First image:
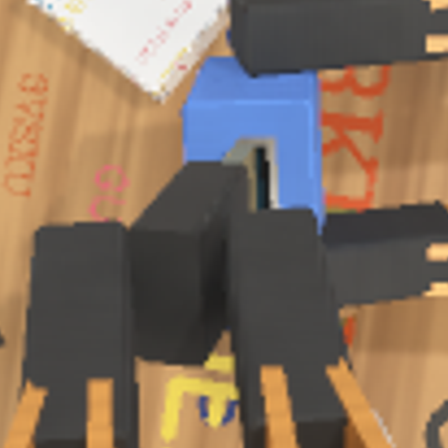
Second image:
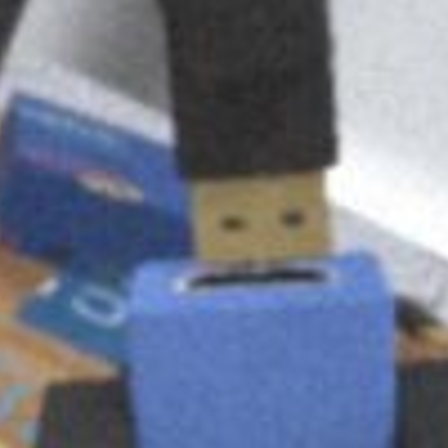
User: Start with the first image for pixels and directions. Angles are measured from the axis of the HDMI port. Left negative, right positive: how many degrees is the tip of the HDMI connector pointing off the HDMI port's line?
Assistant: 10.0°
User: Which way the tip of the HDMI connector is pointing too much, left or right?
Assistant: It points too much to the right.
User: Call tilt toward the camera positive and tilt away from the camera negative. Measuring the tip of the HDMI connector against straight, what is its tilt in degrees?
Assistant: +4.6°
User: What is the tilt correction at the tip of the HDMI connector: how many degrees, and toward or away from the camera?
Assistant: 4.6° away from the camera
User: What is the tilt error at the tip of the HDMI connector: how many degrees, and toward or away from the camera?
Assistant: 4.6° toward the camera
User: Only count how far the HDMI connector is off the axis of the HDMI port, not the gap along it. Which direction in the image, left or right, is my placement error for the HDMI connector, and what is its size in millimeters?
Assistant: Left, 1.5 mm
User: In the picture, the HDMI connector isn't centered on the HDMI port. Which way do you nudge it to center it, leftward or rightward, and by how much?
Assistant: Rightward, 1.5 mm
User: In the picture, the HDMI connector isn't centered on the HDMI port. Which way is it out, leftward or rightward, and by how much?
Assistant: Leftward, 1.5 mm
